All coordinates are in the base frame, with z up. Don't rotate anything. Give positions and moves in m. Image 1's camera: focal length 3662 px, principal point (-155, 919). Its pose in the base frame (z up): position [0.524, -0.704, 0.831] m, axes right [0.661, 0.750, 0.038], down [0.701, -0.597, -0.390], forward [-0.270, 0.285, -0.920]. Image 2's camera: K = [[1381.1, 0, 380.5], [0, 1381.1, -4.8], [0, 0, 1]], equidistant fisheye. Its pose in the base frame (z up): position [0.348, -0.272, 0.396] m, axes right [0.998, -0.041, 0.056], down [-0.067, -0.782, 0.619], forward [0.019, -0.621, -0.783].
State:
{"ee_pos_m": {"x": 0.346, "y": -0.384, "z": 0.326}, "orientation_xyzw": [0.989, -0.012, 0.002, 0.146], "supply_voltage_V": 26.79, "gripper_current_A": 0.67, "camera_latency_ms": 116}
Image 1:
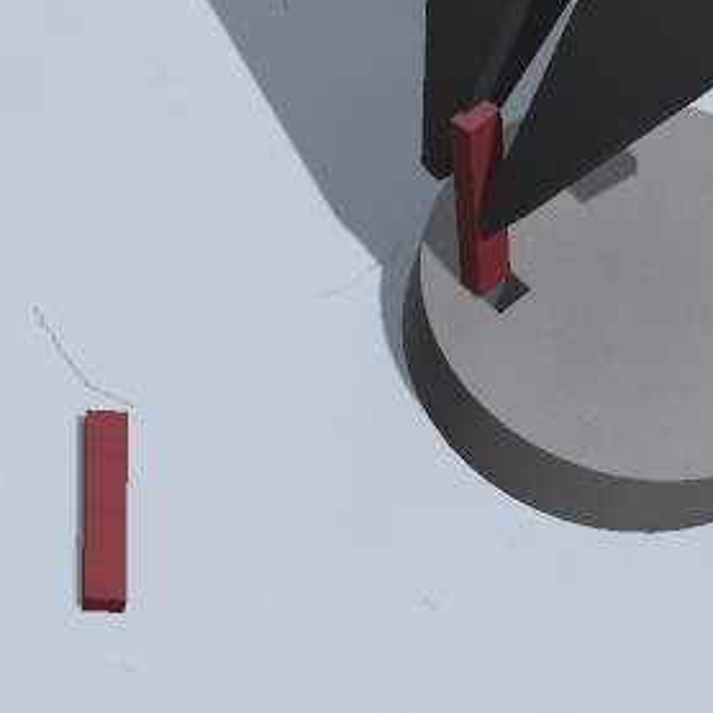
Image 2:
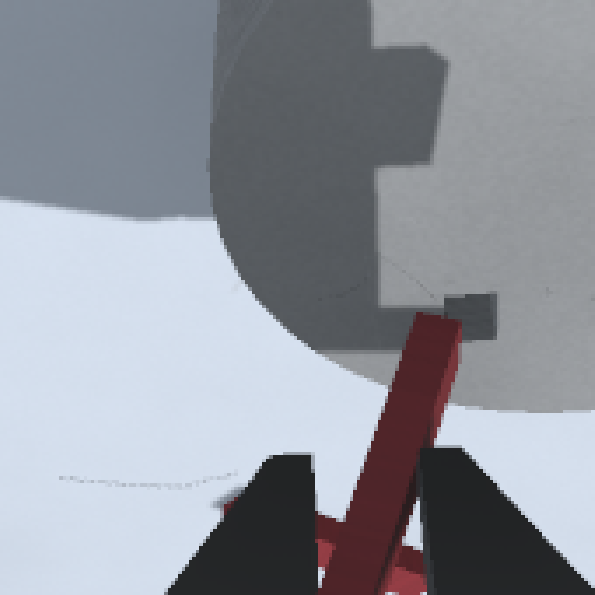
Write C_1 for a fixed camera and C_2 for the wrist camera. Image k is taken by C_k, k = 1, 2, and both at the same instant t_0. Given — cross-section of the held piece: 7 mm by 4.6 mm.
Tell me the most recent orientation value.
[0.989, -0.012, 0.002, 0.146]
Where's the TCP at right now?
{"x": 0.346, "y": -0.384, "z": 0.326}
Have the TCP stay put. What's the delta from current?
{"x": 0.000, "y": 0.000, "z": 0.000}
